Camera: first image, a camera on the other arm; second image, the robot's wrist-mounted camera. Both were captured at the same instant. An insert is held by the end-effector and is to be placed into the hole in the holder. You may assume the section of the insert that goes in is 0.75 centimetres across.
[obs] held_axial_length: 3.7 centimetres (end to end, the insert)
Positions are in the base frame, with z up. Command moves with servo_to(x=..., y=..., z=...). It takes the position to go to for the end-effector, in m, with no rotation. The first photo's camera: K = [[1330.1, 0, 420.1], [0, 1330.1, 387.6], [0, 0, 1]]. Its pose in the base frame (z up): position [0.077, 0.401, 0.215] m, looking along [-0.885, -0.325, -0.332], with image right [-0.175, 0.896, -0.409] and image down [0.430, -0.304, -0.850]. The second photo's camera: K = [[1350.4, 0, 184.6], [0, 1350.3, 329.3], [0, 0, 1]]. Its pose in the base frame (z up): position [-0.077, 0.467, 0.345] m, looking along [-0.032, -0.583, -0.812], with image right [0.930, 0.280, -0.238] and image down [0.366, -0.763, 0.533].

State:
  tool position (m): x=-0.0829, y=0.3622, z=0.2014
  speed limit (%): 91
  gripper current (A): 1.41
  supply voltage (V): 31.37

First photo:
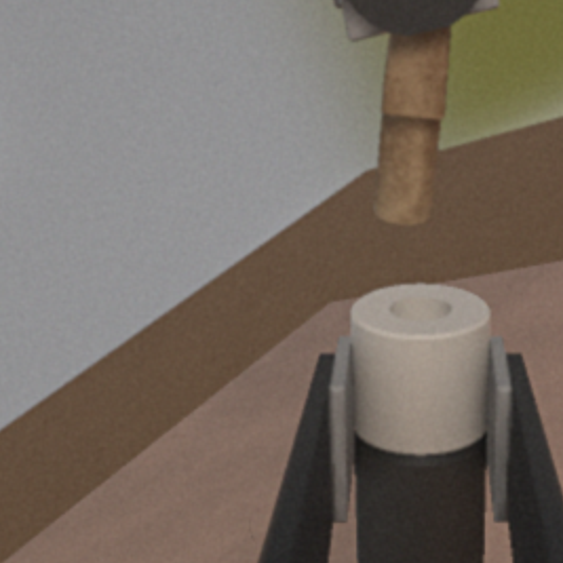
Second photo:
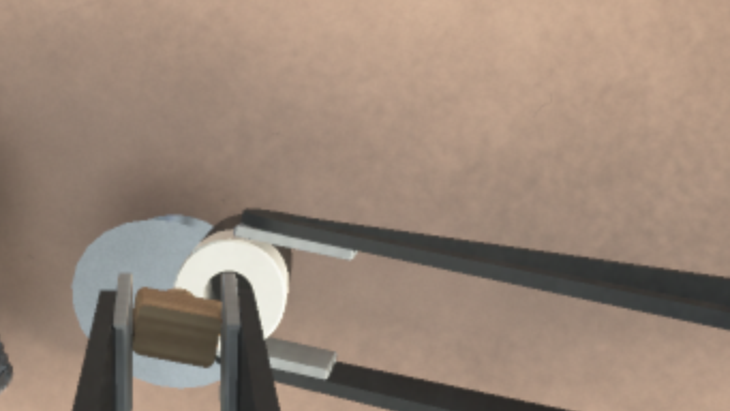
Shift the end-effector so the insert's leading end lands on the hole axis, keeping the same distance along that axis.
servo_to(x=-0.0766, y=0.3654, z=0.1999)
